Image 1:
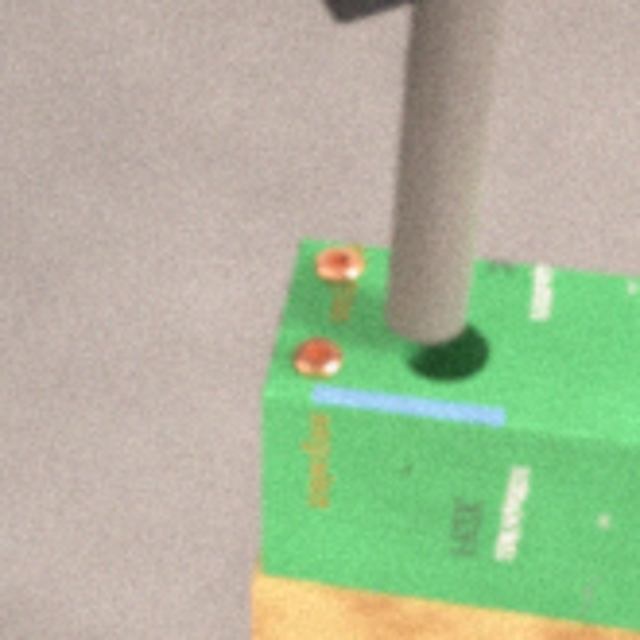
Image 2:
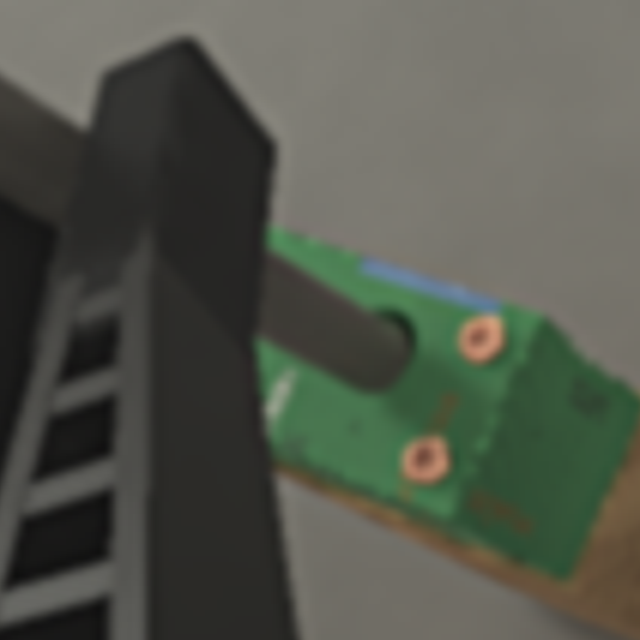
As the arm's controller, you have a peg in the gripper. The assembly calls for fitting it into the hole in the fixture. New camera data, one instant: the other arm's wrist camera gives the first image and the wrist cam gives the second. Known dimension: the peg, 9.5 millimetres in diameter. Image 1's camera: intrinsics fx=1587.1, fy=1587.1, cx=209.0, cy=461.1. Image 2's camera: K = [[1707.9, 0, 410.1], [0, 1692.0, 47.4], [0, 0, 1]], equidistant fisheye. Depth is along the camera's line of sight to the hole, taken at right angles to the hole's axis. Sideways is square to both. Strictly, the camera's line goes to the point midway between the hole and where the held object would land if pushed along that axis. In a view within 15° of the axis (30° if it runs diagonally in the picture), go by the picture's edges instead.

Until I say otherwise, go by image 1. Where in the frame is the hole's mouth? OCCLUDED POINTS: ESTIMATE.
(443, 349)

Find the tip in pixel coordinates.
(425, 315)

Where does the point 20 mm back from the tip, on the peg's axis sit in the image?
(440, 174)

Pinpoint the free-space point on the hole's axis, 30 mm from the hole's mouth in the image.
(468, 140)

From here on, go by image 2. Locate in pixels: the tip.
(375, 358)

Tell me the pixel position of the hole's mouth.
(378, 346)

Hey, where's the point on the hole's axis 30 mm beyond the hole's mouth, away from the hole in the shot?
(244, 255)

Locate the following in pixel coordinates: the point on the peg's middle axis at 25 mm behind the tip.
(259, 291)

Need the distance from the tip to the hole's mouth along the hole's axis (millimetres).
3.2

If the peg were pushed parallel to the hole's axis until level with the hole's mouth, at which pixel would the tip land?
(388, 366)

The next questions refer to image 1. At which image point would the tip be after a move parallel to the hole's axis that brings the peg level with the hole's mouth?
(422, 334)

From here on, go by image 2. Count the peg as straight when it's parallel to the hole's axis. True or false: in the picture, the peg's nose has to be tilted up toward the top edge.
False

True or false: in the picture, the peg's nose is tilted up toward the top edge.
True
